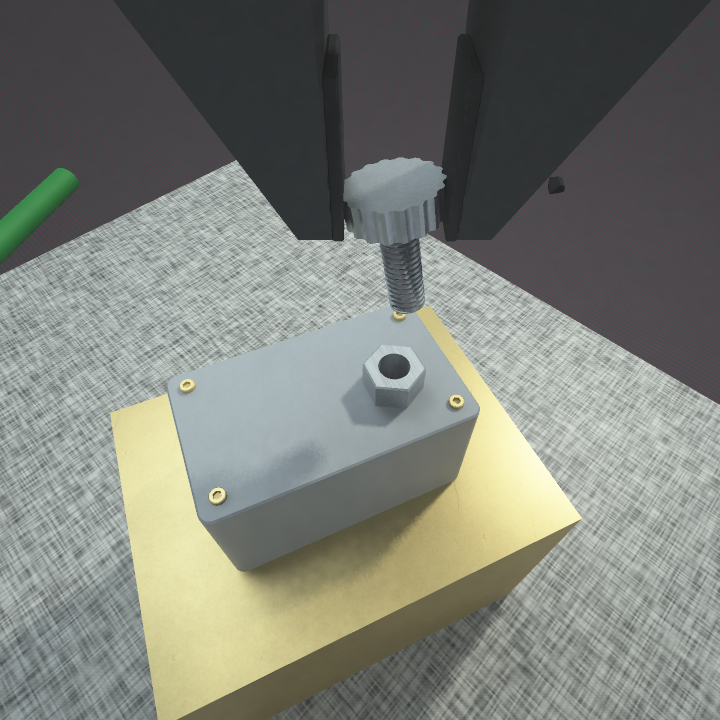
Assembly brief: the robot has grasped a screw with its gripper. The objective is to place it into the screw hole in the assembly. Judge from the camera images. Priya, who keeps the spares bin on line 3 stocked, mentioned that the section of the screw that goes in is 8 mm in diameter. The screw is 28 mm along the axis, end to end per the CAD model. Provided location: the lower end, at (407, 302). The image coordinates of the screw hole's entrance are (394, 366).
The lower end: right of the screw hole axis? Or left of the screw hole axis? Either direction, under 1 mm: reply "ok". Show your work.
Lower end at (407, 302), screw hole at (394, 366)
Gap along the axis ≈ 22.9 mm
Pushed straight in, it lands at (401, 365)
Its miss has a component of 7.3 px right
Scale that way ≈ 3.93 px/mm
Offset = 7.3 / 3.93 = 1.9 mm
Final answer: right
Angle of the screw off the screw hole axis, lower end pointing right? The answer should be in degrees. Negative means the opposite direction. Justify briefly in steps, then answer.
Lower end at (407, 302)
20 mm back along its center line: (397, 223)
If it were straight, that would be at (414, 227)
The difference has a component of 17.6 px left
At about 5.34 px/mm, that's 17.6 / 5.34 = 3.3 mm
Its tail end leans asin(3.3 / 20) = 9° that way, so its lower end points right
Final answer: +9
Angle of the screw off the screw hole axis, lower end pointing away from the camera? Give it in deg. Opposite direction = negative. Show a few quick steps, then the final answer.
Lower end at (407, 302)
20 mm back along its center line: (397, 223)
If it were straight, that would be at (414, 227)
The difference has a component of 4.9 px away from the camera
At about 3.36 px/mm, that's 4.9 / 3.36 = 1.5 mm
Its tail end leans asin(1.5 / 20) = 4° that way, so its lower end points towards the camera
Final answer: -4
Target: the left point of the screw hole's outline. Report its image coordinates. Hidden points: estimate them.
(378, 364)
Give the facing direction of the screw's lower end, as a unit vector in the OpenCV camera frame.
[0.16, 0.66, 0.73]
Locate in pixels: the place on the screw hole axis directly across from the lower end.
(398, 303)
